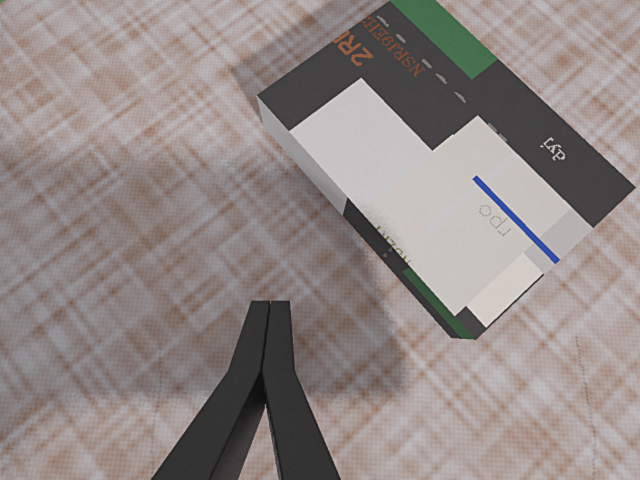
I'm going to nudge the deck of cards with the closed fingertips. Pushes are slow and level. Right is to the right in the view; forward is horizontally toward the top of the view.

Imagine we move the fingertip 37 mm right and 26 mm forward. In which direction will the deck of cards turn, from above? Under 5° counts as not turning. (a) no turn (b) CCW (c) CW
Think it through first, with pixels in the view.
The push goes from [272, 320] to [413, 220].
In the view, it goes mostly right.
The center of mass is at [432, 154].
The push's line passes below the center of mass.
Pushing right, below the center of mass, turns it counterclockwise.
Answer: b
